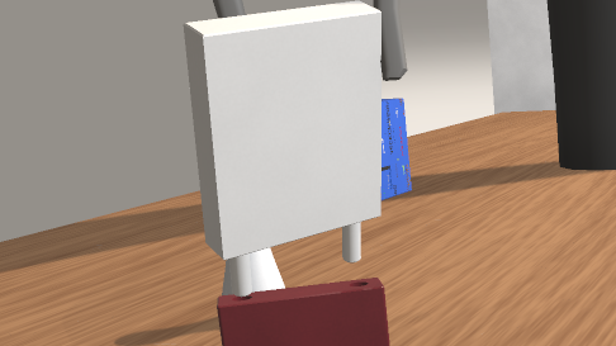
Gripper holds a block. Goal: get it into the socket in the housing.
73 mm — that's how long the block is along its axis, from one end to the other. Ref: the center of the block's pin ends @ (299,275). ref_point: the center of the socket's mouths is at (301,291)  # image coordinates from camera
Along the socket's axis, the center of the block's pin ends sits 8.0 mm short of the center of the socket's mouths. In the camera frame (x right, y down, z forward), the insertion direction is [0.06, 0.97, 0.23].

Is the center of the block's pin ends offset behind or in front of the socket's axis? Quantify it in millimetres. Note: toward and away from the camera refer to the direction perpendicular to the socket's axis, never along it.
15.4 mm in front

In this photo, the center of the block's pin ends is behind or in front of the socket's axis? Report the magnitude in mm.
15.4 mm in front

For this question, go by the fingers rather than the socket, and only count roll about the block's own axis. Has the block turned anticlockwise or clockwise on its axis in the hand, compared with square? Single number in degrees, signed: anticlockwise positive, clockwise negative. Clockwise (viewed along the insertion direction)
24

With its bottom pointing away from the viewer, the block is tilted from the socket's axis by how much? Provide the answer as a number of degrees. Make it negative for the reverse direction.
19

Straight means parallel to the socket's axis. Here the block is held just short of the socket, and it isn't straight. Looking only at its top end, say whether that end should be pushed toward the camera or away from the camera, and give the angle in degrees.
Away from the camera, 19°

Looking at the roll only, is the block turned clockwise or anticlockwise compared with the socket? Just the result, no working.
anticlockwise

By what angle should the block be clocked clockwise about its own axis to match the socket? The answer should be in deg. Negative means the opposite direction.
24

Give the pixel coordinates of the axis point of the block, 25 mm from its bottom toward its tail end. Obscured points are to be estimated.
(295,195)

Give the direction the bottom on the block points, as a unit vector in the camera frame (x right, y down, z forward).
[-0.08, 0.85, 0.52]

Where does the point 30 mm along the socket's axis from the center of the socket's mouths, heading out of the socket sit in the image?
(289,190)

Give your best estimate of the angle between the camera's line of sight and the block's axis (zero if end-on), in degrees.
59

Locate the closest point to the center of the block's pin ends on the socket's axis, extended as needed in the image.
(297,264)

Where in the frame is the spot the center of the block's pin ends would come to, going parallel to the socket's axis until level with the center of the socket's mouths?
(302,303)
